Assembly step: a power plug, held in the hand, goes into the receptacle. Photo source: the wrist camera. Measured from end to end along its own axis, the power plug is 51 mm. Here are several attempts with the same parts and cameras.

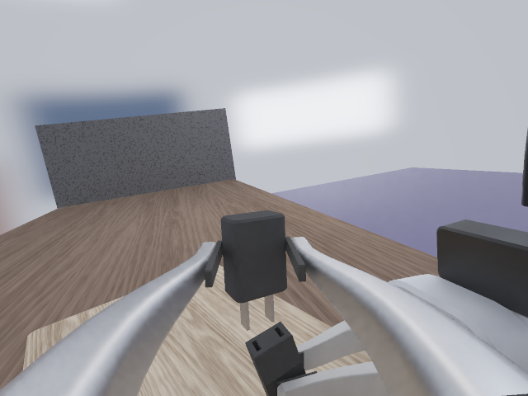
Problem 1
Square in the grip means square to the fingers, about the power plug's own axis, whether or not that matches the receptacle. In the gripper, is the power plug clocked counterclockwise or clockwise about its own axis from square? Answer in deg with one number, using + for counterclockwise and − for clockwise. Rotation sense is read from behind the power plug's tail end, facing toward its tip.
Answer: 26
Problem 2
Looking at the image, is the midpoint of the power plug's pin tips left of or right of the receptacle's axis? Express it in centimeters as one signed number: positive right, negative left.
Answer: -0.19
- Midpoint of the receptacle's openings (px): (268, 338)
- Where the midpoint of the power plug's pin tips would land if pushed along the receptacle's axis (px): (266, 345)

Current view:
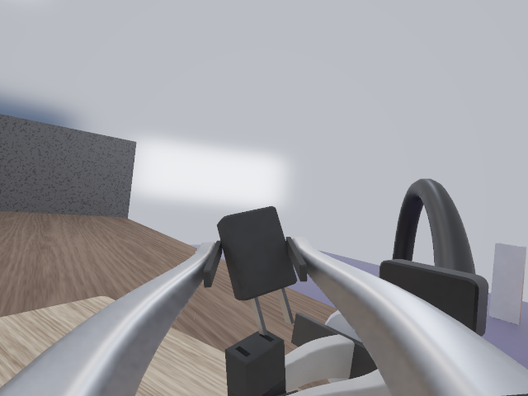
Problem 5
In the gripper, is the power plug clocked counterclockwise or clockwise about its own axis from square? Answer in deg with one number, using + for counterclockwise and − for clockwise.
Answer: 18
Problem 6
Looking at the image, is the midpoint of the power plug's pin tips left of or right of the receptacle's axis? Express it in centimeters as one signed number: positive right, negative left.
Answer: 0.94
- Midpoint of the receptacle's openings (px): (255, 344)
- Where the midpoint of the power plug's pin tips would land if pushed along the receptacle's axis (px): (277, 336)

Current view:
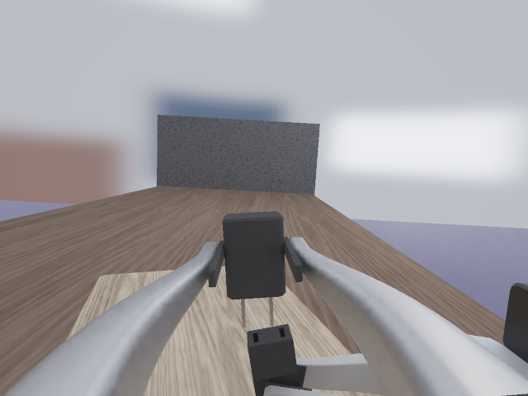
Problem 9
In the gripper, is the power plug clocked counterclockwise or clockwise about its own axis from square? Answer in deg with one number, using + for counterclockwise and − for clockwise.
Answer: 0
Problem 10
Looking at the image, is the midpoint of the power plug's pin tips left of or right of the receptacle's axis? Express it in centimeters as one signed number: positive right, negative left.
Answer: -0.42
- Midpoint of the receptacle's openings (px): (268, 334)
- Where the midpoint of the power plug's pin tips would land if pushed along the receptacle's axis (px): (260, 338)

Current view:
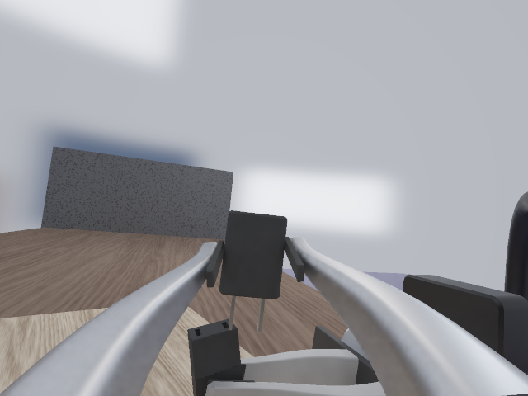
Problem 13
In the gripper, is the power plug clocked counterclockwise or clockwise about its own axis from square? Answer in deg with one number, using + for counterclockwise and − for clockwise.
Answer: 2
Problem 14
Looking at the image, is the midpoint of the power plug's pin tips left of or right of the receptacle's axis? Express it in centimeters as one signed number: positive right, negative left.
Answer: 1.44
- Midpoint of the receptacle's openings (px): (212, 328)
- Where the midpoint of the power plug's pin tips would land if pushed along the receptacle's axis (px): (245, 333)

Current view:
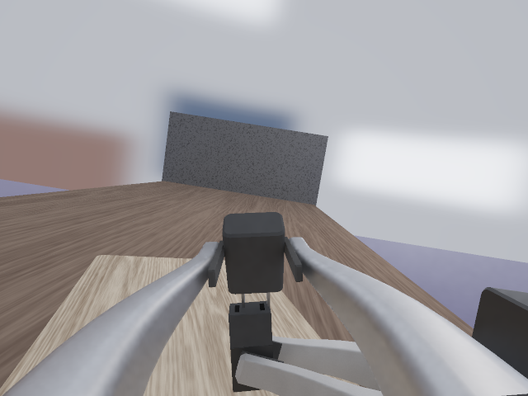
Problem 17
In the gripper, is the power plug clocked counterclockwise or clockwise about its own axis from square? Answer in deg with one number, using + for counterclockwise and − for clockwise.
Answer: 0
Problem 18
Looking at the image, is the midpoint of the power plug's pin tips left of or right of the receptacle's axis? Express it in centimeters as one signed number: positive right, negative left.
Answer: 0.34
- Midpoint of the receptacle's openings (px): (249, 307)
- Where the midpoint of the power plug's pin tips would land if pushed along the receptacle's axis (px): (256, 305)

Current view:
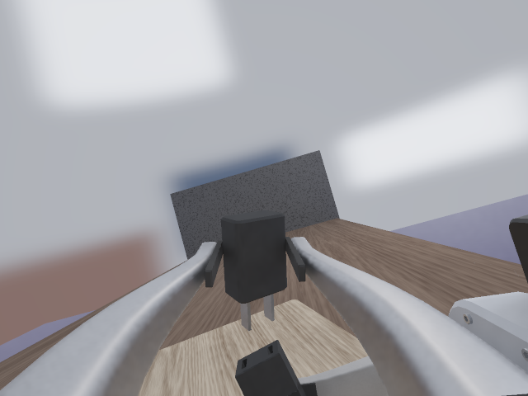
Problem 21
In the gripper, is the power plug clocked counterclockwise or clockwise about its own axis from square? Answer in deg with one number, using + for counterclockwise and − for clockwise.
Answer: 32
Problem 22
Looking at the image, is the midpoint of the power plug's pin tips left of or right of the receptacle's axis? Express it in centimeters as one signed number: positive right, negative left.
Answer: 0.69
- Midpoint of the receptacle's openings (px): (257, 356)
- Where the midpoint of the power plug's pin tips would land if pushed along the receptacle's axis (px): (268, 343)

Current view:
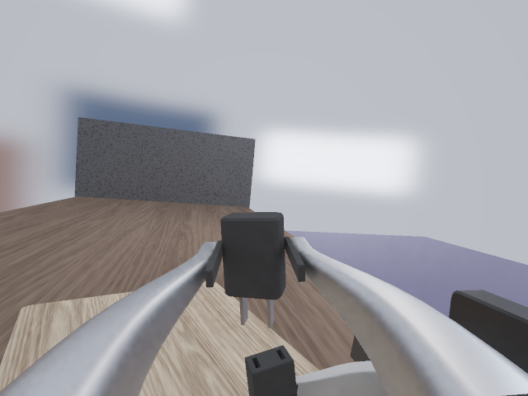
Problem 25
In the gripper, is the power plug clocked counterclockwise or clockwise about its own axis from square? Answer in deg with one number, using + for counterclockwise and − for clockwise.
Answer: -17
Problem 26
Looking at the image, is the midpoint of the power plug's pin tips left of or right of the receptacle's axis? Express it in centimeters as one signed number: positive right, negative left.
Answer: -0.34
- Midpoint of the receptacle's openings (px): (268, 358)
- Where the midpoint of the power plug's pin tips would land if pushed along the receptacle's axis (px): (262, 363)

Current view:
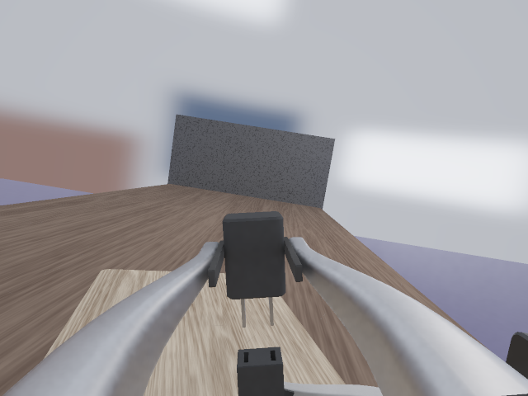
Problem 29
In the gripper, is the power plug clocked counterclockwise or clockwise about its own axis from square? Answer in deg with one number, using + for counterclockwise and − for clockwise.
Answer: 0
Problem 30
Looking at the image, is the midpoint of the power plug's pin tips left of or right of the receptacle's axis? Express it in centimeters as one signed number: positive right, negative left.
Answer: 0.00
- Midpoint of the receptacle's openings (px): (259, 356)
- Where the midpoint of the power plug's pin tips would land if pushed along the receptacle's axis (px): (259, 356)
